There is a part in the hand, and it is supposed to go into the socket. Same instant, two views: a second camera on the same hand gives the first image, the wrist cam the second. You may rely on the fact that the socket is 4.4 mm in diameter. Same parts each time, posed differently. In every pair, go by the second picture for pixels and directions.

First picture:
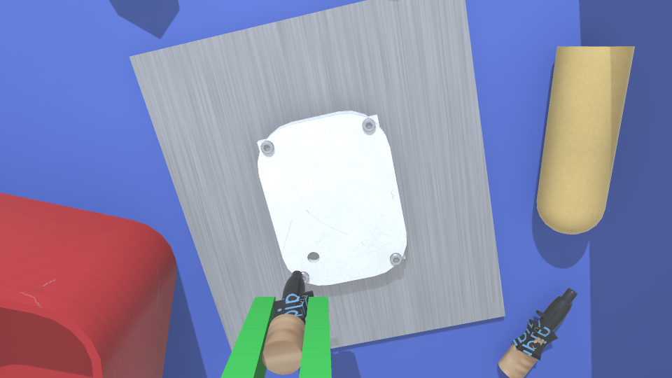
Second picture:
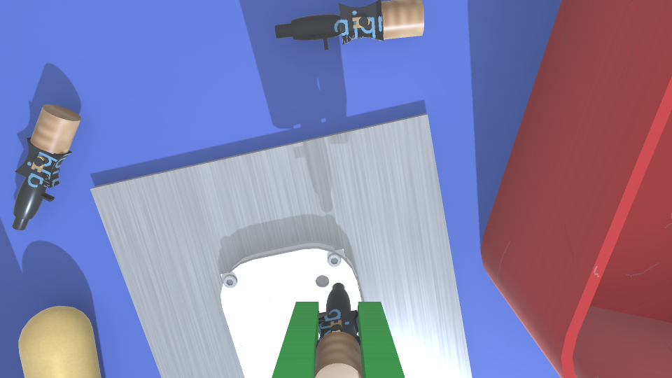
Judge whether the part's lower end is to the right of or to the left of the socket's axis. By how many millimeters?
right, 5.1 mm
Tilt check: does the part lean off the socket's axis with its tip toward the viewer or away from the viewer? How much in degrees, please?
0°
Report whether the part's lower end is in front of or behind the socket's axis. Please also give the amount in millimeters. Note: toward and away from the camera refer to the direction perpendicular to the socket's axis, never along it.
in front, 2.5 mm
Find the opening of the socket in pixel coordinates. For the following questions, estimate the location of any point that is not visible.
(322, 281)
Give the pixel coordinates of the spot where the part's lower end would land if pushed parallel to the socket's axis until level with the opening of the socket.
(338, 274)
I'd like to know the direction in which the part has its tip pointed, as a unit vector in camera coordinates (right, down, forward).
[0.00, -0.26, 0.97]

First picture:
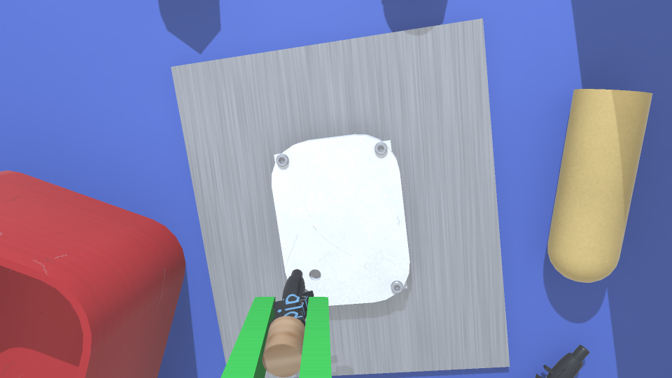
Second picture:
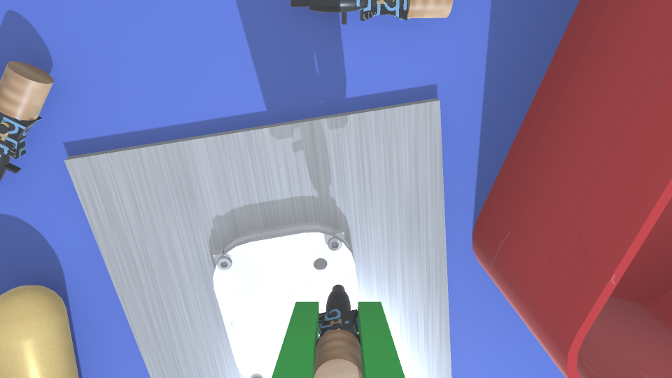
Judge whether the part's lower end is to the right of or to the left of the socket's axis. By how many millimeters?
right, 4.2 mm
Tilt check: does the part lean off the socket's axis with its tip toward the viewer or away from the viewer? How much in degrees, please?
away, 10°
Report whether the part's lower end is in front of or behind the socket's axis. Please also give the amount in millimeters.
behind, 4.4 mm
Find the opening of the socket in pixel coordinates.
(320, 264)
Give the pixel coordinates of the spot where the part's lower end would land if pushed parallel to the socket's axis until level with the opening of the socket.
(335, 273)
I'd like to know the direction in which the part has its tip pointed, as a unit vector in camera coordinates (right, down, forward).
[0.00, -0.22, 0.98]

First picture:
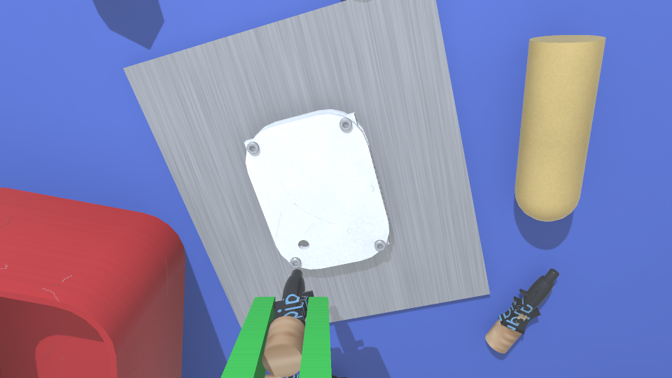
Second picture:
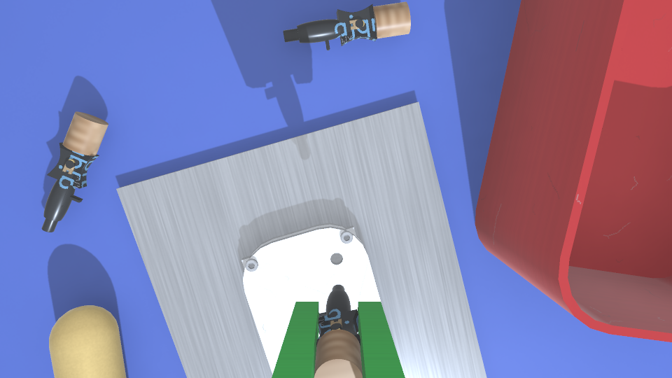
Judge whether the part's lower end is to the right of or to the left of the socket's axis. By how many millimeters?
left, 1.4 mm
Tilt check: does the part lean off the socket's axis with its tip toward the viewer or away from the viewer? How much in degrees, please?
toward, 3°
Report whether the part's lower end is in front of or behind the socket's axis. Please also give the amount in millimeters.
behind, 2.0 mm
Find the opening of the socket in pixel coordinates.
(336, 258)
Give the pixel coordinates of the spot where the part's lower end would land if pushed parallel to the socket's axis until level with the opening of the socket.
(333, 265)
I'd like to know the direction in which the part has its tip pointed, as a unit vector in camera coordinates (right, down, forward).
[0.00, -0.22, 0.98]
